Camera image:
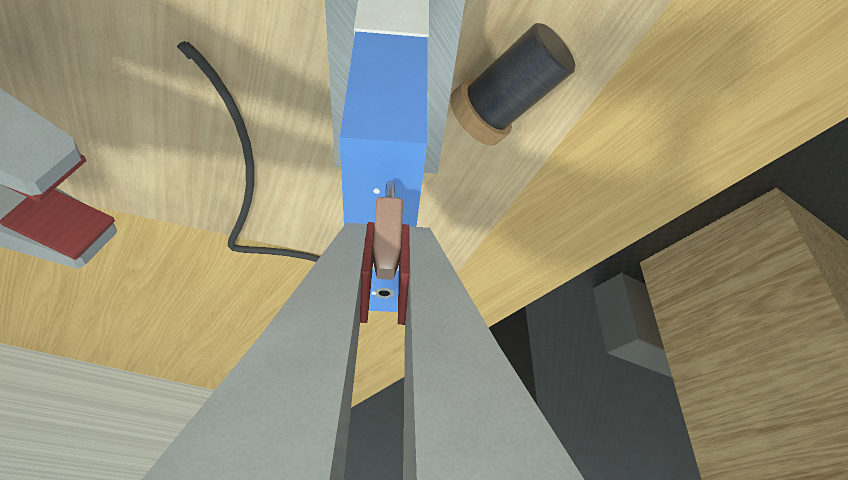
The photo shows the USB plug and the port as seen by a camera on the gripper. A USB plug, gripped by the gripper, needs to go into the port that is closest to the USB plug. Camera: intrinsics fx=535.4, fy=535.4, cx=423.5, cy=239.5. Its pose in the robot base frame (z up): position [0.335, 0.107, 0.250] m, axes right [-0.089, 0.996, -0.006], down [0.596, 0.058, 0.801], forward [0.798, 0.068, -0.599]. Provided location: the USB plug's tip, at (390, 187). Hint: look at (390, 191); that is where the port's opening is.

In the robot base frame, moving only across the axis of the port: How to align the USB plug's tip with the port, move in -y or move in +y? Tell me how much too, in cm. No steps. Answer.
0.00 cm

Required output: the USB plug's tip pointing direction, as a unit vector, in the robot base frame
[-0.17, 0.00, -0.99]

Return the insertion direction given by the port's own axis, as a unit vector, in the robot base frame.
[0.00, 0.00, -1.00]

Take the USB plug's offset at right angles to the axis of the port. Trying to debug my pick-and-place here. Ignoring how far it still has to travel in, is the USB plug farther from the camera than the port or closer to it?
Closer

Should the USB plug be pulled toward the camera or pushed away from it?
pushed

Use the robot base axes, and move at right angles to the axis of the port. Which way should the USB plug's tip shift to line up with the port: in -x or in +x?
+x

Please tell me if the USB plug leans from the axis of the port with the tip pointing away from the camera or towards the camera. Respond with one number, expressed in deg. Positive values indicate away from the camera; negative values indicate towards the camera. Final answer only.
-10

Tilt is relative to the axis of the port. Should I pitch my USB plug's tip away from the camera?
Yes.
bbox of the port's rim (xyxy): [385, 182, 395, 200]
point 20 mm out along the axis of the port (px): (387, 241)
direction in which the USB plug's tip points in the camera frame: [0.02, -0.89, 0.45]
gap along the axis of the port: 0.29 cm
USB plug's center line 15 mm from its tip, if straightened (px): (388, 225)
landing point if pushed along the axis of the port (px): (390, 180)
